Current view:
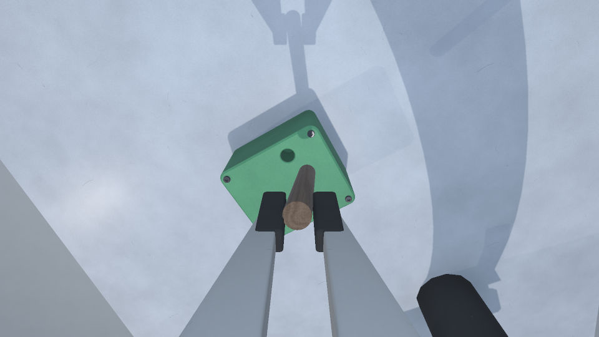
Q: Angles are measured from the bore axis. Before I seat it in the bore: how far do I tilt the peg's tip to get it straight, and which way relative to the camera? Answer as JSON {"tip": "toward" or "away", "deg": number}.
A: {"tip": "toward", "deg": 14.1}
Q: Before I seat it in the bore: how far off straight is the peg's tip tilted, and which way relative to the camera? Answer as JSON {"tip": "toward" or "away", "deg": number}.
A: {"tip": "away", "deg": 14.1}
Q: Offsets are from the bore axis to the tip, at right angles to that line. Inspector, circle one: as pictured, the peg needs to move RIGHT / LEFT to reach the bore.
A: Left
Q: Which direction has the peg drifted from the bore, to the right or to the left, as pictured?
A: It has drifted to the right.
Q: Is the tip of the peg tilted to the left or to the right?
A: The tip is tilted to the right.
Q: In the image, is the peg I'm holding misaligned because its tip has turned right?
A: Yes
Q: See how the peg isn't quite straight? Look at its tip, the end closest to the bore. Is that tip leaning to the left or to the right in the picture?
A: Right
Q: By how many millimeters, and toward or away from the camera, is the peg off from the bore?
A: 4 mm toward the camera.
